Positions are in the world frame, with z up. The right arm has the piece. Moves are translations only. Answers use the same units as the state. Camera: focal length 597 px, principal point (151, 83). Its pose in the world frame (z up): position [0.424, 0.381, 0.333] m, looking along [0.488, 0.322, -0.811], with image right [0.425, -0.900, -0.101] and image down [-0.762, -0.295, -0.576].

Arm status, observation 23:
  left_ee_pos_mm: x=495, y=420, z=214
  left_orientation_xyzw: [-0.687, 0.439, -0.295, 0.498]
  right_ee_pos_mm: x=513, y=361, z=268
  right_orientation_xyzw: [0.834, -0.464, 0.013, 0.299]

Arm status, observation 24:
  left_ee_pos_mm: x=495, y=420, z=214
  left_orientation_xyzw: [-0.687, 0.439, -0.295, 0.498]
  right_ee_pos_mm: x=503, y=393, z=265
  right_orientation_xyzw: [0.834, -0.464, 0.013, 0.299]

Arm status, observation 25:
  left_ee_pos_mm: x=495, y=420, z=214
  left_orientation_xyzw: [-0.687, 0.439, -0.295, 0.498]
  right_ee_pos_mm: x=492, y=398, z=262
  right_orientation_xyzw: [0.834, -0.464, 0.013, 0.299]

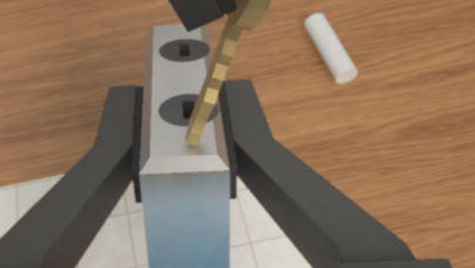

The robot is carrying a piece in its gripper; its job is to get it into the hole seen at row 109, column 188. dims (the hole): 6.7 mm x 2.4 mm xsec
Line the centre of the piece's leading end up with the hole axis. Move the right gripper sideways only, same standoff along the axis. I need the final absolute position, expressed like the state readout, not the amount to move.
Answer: x=502, y=403, z=257
